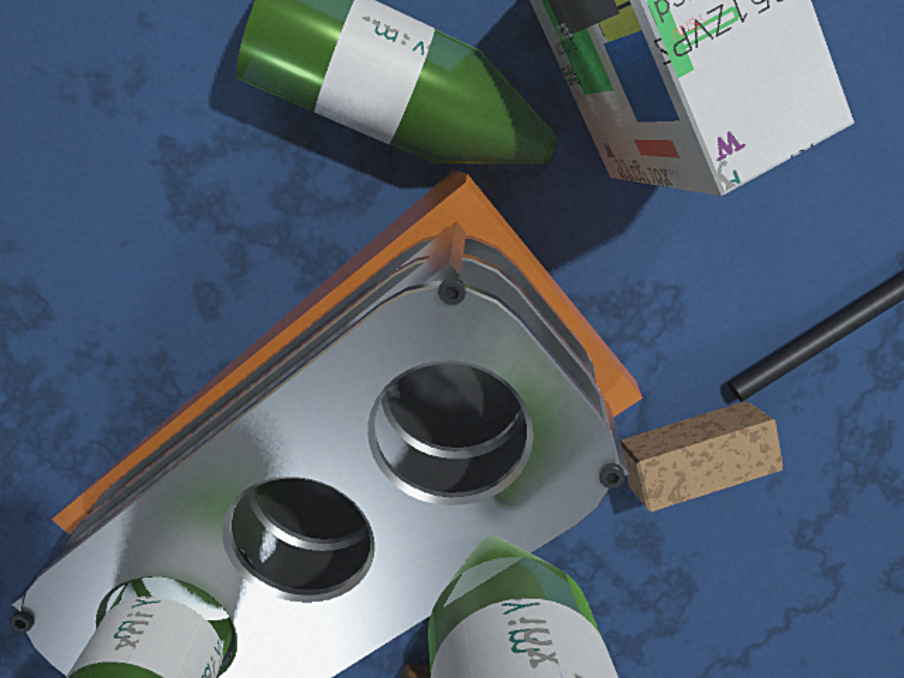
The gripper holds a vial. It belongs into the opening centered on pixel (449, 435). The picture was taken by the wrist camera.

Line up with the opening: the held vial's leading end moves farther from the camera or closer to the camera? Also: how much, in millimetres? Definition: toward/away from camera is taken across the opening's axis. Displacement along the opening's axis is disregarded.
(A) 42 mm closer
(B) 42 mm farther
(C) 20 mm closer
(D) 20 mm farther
C
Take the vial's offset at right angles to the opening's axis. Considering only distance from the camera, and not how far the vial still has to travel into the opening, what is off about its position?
It is too far from the camera
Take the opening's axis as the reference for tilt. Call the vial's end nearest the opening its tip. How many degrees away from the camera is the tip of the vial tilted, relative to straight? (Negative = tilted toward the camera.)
7°
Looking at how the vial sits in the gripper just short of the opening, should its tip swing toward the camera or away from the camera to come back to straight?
Its tip should swing 7° toward the camera.
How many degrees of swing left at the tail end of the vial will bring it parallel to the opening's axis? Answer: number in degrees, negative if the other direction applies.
+7
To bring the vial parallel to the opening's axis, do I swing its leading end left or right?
right
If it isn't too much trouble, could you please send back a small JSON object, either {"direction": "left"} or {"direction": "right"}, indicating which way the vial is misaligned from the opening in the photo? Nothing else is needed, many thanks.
{"direction": "right"}
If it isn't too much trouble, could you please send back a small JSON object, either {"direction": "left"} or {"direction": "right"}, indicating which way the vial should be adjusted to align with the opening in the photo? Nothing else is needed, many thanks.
{"direction": "left"}
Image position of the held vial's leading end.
x=492, y=551
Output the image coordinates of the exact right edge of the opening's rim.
x=527, y=440
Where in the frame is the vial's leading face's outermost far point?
x=491, y=566
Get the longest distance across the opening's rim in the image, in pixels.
154 px
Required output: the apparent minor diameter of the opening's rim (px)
134 px
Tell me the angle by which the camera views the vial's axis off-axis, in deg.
32 degrees
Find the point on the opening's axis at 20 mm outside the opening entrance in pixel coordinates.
x=443, y=498
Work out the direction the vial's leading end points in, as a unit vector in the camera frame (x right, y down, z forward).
[-0.07, -0.27, 0.96]
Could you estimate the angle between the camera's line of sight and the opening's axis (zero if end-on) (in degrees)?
30 degrees
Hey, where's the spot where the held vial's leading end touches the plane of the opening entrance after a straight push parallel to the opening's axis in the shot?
x=492, y=529
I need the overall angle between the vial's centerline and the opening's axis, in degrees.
10 degrees
